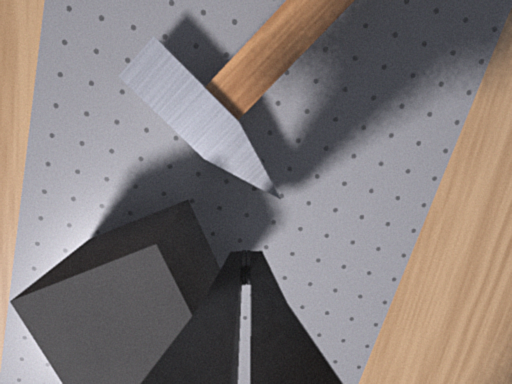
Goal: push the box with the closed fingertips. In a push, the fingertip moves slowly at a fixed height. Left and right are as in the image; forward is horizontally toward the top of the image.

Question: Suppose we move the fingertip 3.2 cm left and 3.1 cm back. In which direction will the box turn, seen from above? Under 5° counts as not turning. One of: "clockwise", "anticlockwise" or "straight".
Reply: clockwise

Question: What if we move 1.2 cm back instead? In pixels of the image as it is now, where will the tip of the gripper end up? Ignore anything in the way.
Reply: [245, 282]

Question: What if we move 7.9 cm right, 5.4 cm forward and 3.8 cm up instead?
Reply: [500, 147]

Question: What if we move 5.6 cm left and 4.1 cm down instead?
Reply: [148, 229]

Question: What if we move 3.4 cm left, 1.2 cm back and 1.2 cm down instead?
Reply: [177, 271]
